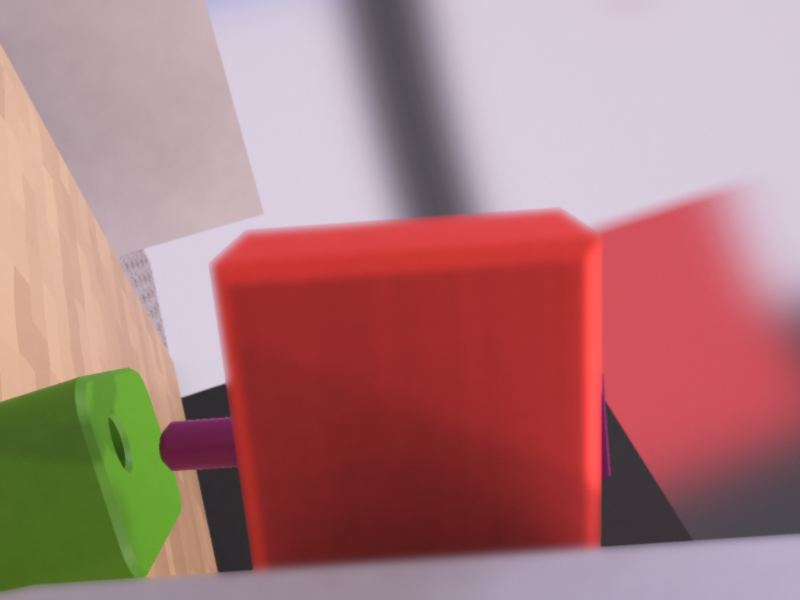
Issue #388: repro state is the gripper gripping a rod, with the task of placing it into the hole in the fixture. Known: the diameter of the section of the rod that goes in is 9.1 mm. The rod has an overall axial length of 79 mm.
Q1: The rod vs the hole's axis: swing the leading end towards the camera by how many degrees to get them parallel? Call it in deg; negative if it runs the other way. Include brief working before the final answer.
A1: If it were straight, the rod would be seen about 80° from end-on
It's seen about 71° from end-on
Its rear end leans 80 - 71 = 9° closer to the camera, so its leading end points farther from the camera
Answer: 9

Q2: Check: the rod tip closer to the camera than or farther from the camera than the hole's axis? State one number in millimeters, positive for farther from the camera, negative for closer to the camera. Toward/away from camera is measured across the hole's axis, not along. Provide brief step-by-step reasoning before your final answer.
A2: Leading end at (164, 446), hole at (120, 441)
Gap along the axis ≈ 9.4 mm
Pushed straight in, it lands at (113, 464)
Its miss has a component of 13.5 px closer to the camera
Scale that way ≈ 1.31 px/mm
Offset = 13.5 / 1.31 = 10.3 mm
Answer: -10.3

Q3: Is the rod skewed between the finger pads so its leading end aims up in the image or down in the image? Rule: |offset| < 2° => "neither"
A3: neither

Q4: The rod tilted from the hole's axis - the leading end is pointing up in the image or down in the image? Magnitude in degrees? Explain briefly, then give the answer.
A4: Leading end at (164, 446)
10 mm back along its center line: (218, 443)
If it were straight, that would be at (217, 428)
The difference has a component of 13.6 px down in the image
At about 5.4 px/mm, that's 13.6 / 5.4 = 2.5 mm
Its rear end leans asin(2.5 / 10) = 14° that way, so its leading end points up in the image
Answer: up, 14°
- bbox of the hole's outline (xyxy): [110, 415, 130, 467]
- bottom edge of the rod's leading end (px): (165, 462)
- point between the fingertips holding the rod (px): (416, 417)
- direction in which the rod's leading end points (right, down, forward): [-1.00, 0.07, 0.01]
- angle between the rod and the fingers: 90°
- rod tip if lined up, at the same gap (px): (168, 425)
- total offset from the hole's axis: 10.9 mm
